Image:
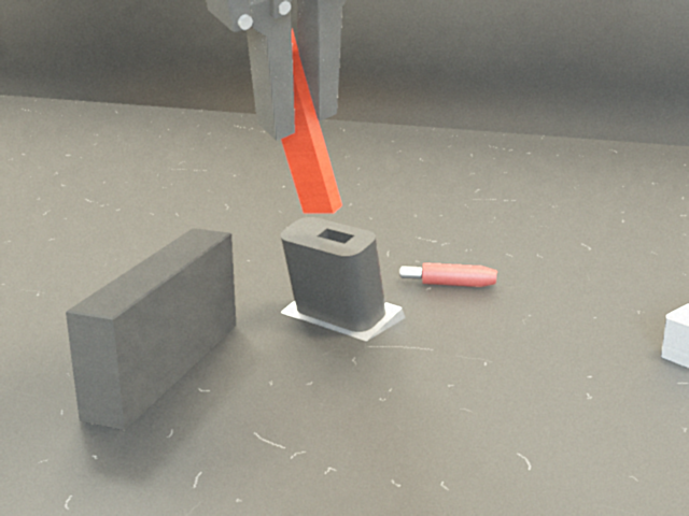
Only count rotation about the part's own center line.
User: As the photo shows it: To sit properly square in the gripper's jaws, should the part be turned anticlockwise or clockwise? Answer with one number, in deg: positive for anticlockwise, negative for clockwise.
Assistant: -26

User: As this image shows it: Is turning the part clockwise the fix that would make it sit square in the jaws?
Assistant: Yes
